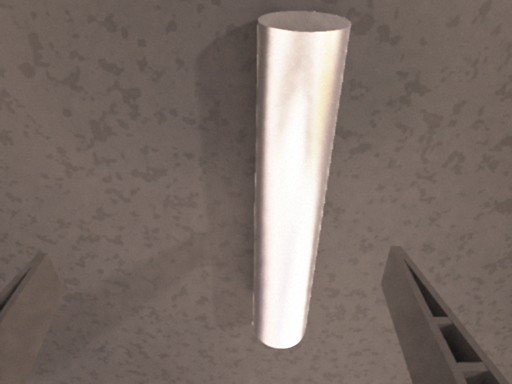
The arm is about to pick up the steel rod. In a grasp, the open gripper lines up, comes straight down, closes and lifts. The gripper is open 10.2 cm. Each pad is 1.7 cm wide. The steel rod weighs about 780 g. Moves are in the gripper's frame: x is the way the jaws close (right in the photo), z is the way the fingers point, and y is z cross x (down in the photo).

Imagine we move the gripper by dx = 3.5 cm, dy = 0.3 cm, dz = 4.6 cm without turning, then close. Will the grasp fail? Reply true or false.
false

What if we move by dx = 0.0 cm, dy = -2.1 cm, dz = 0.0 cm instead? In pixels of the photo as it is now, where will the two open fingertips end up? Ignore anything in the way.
[33, 221] and [399, 214]

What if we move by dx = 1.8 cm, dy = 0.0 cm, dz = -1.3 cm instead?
[103, 306] and [463, 298]

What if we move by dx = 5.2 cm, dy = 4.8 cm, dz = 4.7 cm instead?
[234, 265] and [446, 260]
